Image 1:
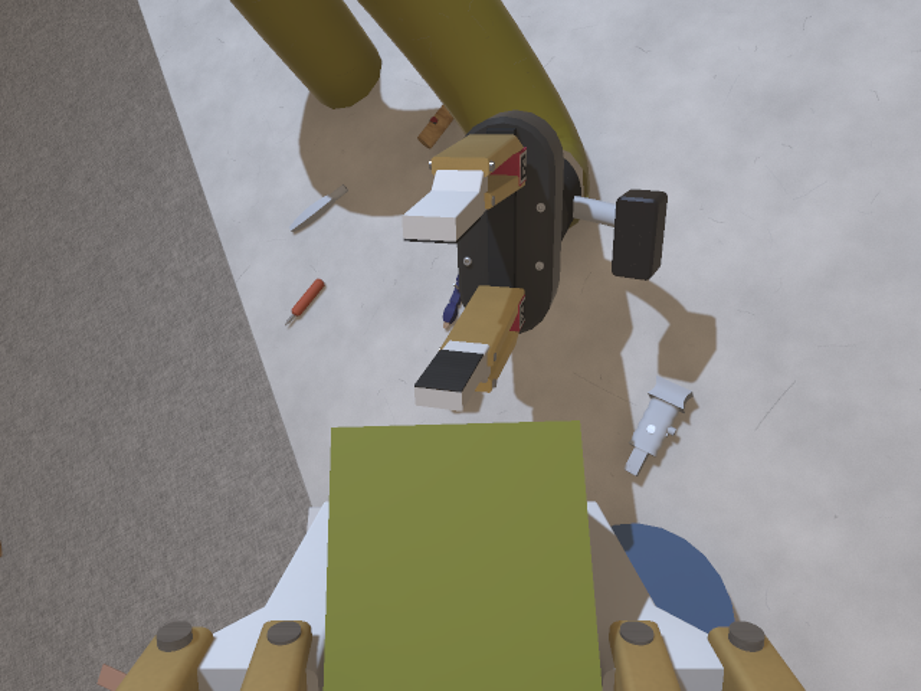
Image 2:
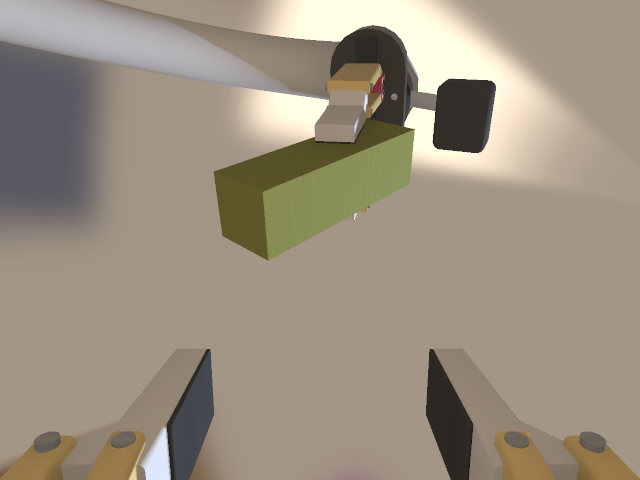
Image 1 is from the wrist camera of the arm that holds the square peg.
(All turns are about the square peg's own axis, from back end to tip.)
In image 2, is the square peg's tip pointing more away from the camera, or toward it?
toward
